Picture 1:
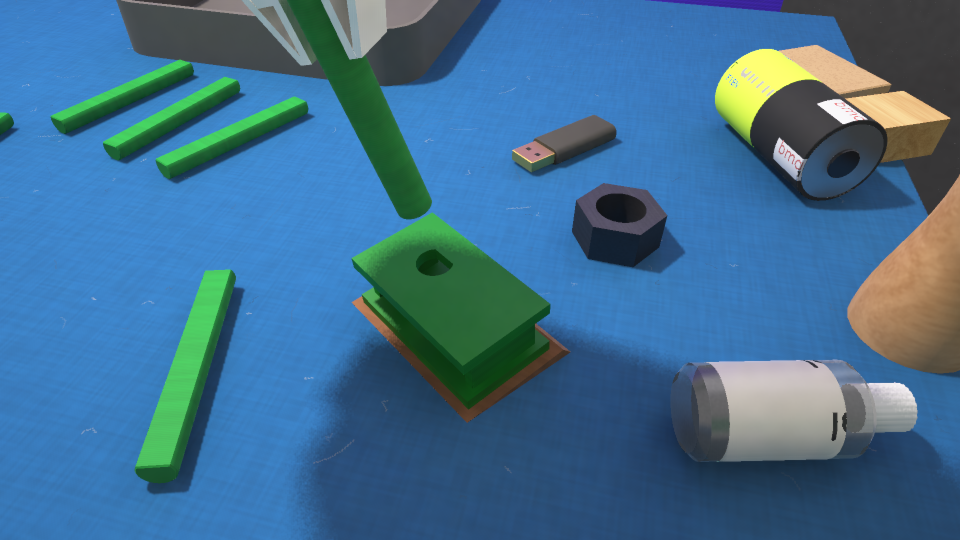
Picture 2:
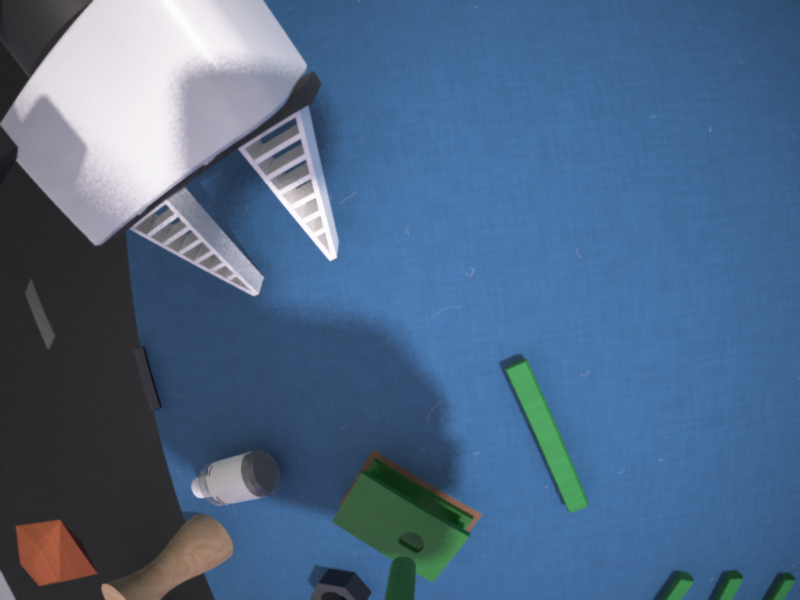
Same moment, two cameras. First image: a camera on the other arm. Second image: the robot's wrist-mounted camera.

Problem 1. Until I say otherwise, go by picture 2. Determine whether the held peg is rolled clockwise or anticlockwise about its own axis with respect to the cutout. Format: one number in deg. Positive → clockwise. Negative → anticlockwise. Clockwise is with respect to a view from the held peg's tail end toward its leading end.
-28.1
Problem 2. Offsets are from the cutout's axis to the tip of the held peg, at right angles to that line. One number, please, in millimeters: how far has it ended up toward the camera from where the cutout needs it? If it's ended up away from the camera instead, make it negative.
+2.8 mm
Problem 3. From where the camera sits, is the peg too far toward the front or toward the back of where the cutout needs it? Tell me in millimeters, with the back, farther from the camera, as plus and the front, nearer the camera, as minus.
-2.8 mm
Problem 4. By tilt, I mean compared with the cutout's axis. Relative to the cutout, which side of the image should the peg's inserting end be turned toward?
Right
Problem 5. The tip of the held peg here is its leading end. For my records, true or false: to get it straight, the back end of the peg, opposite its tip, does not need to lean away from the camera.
False
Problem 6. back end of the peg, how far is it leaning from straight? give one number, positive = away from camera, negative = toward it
-10.3°
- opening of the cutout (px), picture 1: x=434, y=262
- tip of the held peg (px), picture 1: x=415, y=207
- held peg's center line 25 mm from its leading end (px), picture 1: x=376, y=128
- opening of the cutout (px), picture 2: x=411, y=543
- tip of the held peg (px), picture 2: x=403, y=566
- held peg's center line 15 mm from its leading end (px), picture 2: x=401, y=586
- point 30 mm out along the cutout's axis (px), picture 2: x=392, y=584
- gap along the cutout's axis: 21.2 mm
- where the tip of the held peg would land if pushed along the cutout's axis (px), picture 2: x=415, y=539
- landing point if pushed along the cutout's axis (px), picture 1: x=425, y=266
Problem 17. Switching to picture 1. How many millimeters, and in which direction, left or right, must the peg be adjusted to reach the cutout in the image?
2.8 mm, right
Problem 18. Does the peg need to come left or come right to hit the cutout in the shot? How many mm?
Right, 2.8 mm
